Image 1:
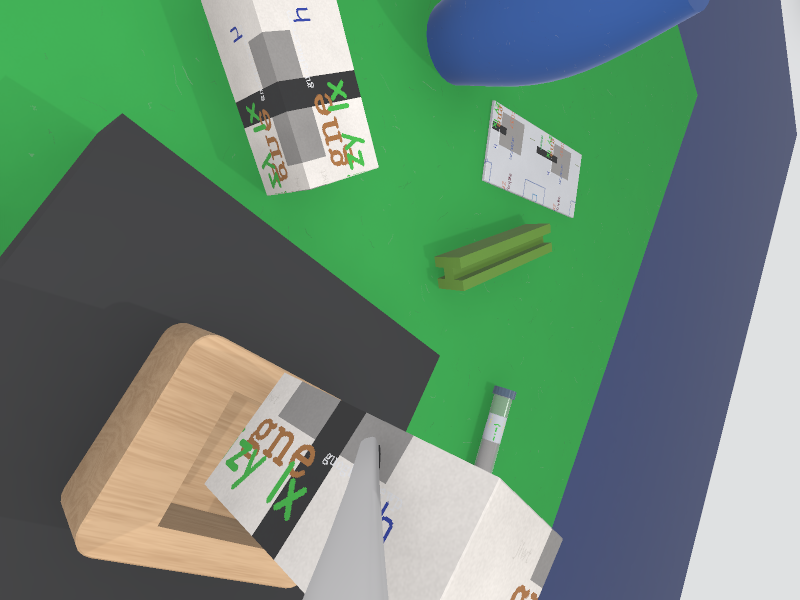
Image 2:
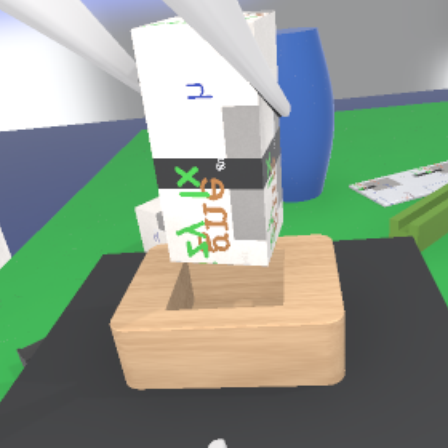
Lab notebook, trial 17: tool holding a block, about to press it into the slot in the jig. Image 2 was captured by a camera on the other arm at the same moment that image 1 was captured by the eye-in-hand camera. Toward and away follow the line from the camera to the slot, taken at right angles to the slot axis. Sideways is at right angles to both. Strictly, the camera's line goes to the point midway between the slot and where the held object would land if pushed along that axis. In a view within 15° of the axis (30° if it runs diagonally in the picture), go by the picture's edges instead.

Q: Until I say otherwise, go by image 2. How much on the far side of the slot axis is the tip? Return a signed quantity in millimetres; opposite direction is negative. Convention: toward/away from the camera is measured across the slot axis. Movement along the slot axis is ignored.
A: 12

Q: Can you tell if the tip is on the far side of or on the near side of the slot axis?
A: Far side

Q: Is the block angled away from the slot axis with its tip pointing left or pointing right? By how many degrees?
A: Left, 2°

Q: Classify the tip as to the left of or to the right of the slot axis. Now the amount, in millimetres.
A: Right, 2 mm

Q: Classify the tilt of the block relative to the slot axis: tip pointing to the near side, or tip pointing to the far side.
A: Far side

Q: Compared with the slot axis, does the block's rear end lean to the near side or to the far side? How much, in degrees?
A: Near side, 2°

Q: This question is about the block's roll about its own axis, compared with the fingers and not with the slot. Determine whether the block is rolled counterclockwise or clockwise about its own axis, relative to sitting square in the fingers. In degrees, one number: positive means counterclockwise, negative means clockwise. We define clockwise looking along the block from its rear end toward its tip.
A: 27

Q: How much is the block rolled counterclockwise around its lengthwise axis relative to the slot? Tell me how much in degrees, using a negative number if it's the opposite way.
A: -8

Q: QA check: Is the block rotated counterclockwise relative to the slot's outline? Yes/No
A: No
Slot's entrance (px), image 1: (254, 474)
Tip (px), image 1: (287, 451)
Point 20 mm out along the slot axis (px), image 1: (282, 497)
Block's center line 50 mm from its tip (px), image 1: (384, 521)
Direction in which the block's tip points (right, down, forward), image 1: [-0.68, -0.14, 0.72]
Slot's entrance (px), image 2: (229, 277)
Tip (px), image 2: (230, 240)
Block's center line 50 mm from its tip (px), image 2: (218, 122)
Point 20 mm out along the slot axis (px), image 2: (223, 233)
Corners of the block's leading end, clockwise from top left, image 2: (199, 219), (283, 221), (268, 266), (170, 262)
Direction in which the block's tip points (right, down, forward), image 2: [0.08, 0.86, 0.50]
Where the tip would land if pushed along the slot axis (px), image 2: (233, 262)
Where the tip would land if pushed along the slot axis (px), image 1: (272, 441)
